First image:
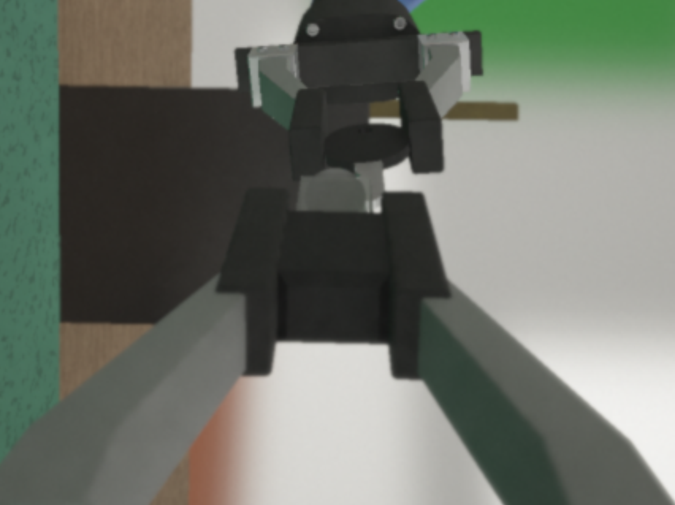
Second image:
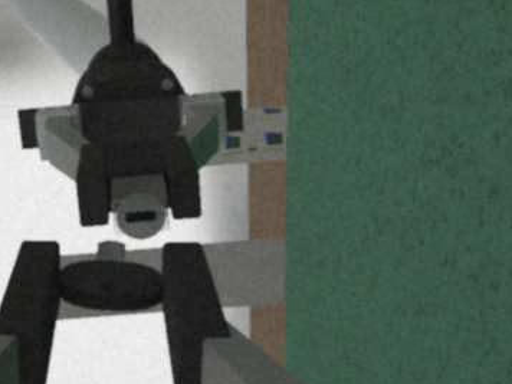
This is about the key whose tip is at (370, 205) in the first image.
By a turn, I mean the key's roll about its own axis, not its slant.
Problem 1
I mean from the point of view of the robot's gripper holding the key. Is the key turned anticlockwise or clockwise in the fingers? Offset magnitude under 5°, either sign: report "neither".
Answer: neither
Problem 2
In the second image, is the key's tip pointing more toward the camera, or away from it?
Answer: away
